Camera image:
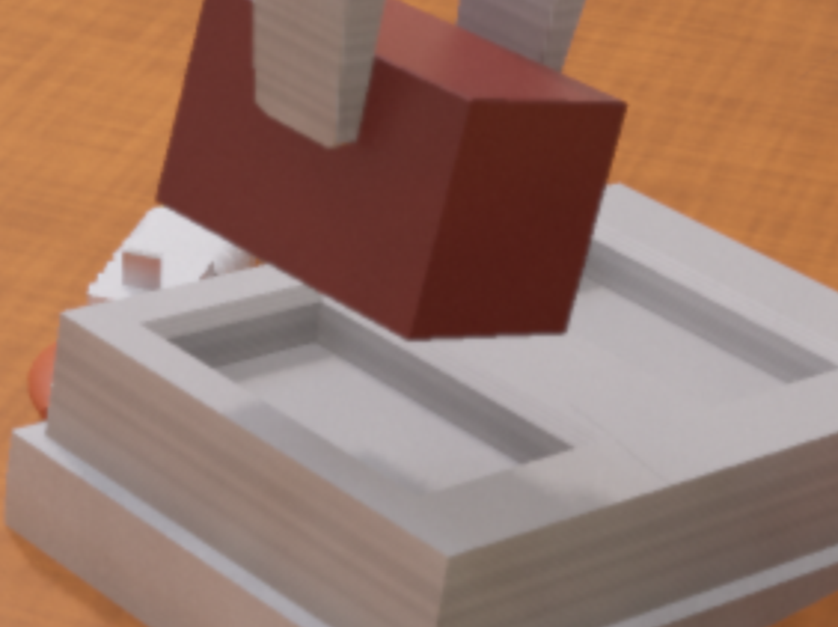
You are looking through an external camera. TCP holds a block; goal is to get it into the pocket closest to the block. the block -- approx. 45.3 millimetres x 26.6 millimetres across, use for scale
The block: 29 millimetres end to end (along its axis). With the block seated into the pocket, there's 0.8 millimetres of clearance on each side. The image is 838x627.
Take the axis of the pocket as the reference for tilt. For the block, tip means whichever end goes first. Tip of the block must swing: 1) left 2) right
2

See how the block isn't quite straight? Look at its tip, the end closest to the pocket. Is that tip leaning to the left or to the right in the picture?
Left

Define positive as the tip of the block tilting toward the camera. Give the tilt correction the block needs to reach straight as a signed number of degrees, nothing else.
-8

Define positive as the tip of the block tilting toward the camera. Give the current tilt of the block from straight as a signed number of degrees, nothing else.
8

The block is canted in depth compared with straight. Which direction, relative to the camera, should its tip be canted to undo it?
Away from the camera

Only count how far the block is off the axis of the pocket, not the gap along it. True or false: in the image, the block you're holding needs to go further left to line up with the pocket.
False

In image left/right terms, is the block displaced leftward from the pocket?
Yes

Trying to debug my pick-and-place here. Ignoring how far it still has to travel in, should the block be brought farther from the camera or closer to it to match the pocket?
Farther

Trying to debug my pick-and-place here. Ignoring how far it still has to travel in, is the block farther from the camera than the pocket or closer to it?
Closer

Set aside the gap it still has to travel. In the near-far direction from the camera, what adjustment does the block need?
Move it farther from the camera.
